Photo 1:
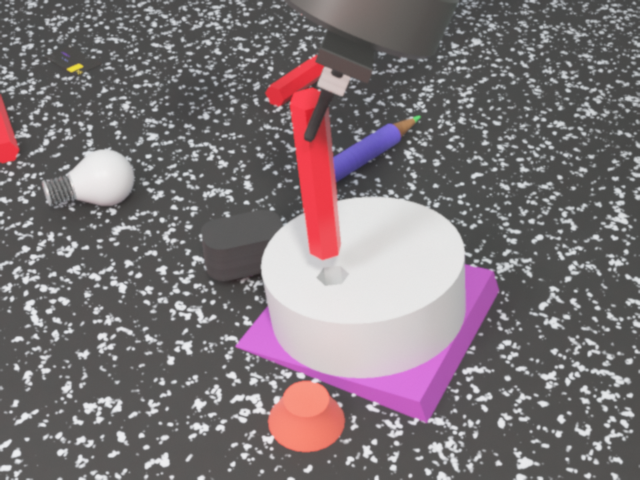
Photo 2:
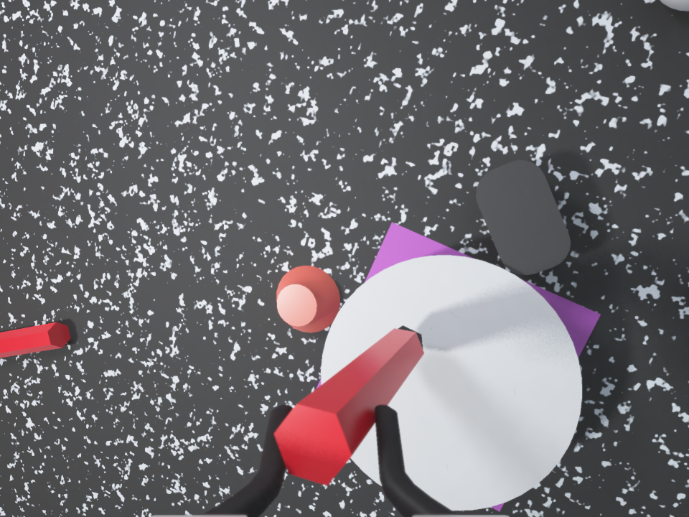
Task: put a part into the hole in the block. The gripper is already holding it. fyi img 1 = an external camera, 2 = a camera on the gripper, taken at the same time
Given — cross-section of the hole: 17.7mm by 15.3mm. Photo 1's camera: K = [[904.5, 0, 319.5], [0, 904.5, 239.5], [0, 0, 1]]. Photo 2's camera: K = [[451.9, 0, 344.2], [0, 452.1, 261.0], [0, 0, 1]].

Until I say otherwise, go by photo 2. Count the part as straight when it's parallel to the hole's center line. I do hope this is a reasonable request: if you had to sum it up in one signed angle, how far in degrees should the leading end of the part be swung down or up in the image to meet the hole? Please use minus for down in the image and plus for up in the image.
-1.9°
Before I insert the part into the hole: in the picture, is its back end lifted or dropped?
Dropped
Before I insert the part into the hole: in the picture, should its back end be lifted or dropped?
Lifted
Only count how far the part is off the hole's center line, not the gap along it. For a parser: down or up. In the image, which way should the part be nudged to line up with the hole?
down
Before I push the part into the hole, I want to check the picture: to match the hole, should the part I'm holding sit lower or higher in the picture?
lower
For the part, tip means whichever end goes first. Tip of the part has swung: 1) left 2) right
2
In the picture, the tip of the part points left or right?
right
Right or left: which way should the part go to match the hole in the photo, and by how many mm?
Left, 1 mm
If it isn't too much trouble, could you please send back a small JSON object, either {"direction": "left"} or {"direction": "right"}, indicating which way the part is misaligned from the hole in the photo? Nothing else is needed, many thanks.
{"direction": "right"}
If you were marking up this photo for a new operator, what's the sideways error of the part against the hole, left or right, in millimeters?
Right, 1 mm
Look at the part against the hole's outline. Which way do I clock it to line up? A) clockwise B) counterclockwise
A
